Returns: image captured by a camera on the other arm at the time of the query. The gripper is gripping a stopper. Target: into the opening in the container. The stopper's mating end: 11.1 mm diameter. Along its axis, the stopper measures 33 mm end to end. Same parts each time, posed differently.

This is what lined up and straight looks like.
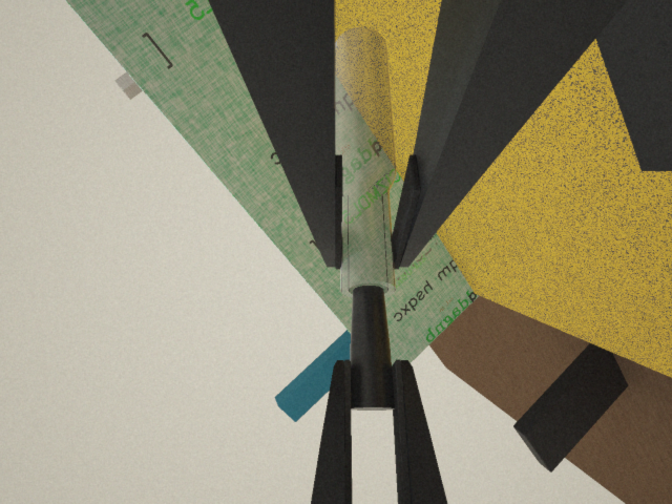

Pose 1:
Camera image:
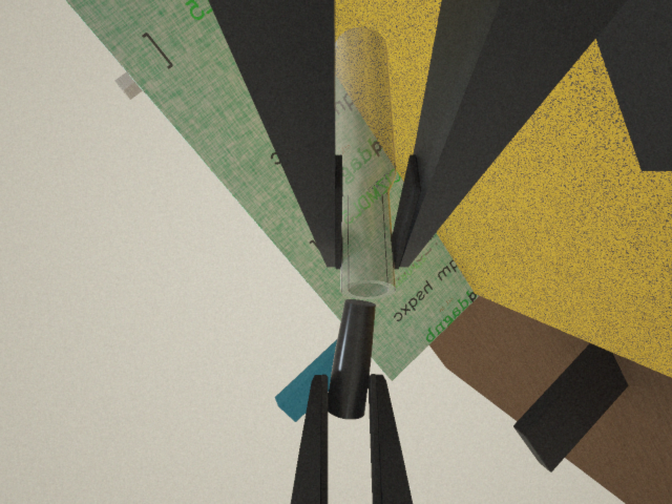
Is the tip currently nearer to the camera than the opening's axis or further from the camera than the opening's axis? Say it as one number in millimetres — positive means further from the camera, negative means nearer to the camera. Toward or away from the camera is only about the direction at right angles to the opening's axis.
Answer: 0.6
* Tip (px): (360, 302)
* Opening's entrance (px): (368, 290)

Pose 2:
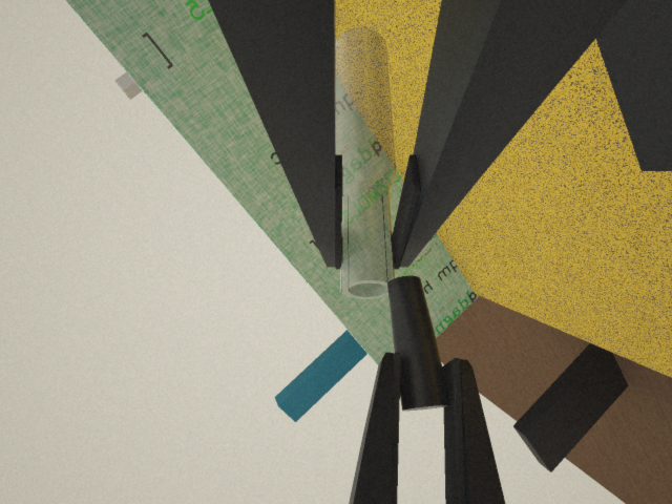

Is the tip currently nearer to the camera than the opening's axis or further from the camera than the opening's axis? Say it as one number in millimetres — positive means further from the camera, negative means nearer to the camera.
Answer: -7.1
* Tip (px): (404, 282)
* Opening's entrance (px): (368, 290)

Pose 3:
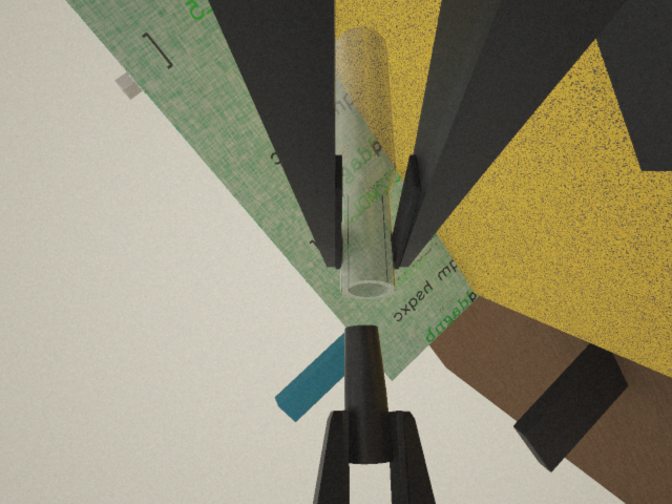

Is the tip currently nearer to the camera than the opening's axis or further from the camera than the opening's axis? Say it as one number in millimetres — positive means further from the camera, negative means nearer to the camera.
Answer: -3.2
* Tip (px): (361, 328)
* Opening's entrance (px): (368, 290)
